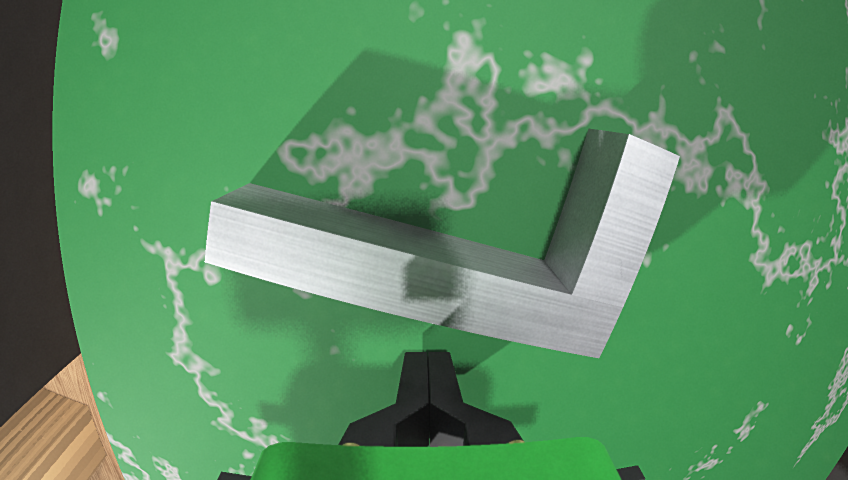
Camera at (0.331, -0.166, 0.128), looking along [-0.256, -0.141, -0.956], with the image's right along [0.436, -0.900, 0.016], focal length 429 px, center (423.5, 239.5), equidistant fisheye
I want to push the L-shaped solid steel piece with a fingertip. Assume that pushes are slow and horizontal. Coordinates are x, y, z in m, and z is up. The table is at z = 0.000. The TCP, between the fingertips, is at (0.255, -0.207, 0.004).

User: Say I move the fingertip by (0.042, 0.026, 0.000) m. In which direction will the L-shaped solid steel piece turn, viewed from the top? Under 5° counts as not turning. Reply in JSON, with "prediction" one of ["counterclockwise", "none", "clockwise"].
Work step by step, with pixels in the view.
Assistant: The push goes from (427, 373) to (412, 238).
In the view, it goes mostly up.
The center of mass is at (472, 253). Projected to the push's height, it's at (469, 243).
The push's line passes left of the center of mass.
Pushing up, left of the center of mass, turns it clockwise.
Answer: {"prediction": "clockwise"}
